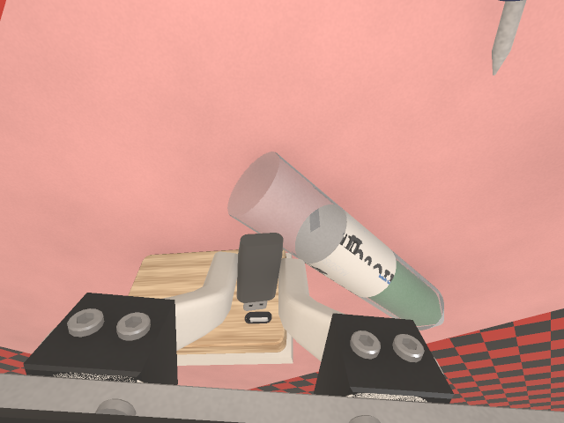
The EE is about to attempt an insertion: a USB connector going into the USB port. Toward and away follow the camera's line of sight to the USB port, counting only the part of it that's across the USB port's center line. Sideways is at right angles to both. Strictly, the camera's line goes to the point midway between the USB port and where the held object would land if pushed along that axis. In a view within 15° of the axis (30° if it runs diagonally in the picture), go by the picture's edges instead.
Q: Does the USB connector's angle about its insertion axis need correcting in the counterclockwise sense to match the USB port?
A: No.
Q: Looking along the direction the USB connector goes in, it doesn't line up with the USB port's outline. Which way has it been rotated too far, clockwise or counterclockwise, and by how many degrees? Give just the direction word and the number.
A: counterclockwise 13
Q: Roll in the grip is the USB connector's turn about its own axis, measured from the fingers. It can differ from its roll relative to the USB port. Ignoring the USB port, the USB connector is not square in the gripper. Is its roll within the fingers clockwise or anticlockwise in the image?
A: Anticlockwise
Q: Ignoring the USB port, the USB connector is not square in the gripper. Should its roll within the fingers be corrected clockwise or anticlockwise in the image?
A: Clockwise
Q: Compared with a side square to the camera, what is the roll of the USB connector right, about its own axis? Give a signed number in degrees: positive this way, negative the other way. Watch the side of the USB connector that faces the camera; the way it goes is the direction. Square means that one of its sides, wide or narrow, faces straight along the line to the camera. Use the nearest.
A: +13
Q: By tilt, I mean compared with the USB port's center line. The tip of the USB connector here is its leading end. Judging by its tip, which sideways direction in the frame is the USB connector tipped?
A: Left
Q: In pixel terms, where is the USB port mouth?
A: (258, 317)
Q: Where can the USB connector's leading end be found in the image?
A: (255, 307)
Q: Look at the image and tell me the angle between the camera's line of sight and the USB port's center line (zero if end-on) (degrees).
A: 27 deg
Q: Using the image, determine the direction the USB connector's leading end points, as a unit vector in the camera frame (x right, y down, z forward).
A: [-0.12, 0.76, 0.64]
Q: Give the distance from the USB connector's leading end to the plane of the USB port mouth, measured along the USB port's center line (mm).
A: 9 mm
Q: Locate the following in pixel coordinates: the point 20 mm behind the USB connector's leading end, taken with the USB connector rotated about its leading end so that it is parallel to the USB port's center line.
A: (242, 276)
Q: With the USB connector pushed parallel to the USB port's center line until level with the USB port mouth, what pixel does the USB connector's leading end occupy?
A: (259, 318)
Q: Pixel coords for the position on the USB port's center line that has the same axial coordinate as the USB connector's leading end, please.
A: (253, 306)
